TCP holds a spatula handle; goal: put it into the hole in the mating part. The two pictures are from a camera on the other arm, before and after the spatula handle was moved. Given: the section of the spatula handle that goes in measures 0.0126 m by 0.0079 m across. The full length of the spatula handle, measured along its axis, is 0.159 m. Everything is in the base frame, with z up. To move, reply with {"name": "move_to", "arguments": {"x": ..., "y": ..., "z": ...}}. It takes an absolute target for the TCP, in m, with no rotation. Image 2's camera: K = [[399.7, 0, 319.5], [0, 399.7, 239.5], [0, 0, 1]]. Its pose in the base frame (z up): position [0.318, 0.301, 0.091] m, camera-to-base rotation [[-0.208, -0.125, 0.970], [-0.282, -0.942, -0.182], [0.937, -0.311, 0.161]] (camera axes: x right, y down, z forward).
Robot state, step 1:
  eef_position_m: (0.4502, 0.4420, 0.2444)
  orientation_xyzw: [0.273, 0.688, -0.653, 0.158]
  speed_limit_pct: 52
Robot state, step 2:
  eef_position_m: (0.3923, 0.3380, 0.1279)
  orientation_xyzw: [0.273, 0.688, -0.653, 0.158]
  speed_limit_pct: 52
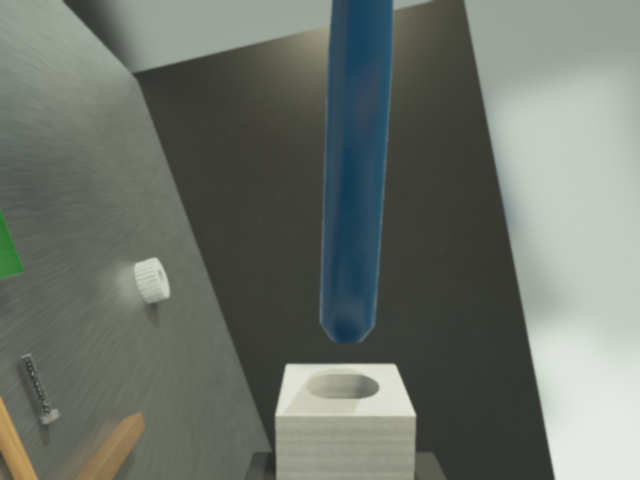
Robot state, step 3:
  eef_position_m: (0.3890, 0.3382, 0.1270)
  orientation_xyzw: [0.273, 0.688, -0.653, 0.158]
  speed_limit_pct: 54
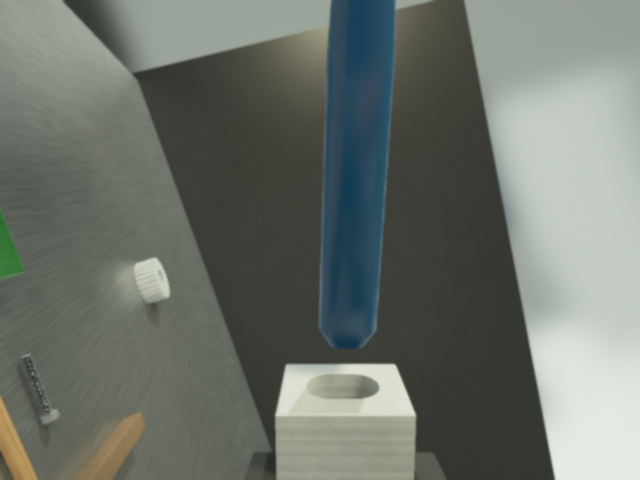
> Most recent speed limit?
54%
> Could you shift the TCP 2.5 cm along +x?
{"name": "move_to", "arguments": {"x": 0.4140, "y": 0.3382, "z": 0.1270}}
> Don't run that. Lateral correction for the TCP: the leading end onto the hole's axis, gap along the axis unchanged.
{"name": "move_to", "arguments": {"x": 0.3836, "y": 0.3389, "z": 0.1247}}
